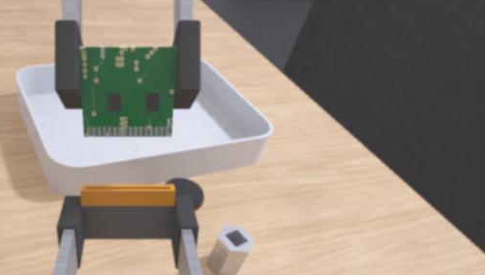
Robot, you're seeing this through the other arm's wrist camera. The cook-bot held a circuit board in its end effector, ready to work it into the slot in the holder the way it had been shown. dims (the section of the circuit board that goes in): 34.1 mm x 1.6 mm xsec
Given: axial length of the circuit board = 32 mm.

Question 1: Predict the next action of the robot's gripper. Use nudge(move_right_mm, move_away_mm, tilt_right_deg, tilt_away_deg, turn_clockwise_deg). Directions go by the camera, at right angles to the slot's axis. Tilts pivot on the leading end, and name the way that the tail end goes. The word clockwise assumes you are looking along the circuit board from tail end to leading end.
nudge(0.0, 0.0, 0, 0, 0)
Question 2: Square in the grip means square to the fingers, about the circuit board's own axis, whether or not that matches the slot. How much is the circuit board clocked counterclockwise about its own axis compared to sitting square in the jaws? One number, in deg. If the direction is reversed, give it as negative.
0
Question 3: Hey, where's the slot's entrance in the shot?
[127, 187]
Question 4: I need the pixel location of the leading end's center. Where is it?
[127, 136]
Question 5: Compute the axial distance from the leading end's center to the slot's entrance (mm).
21.6 mm
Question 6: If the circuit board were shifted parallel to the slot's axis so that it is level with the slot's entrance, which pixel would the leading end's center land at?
[127, 187]
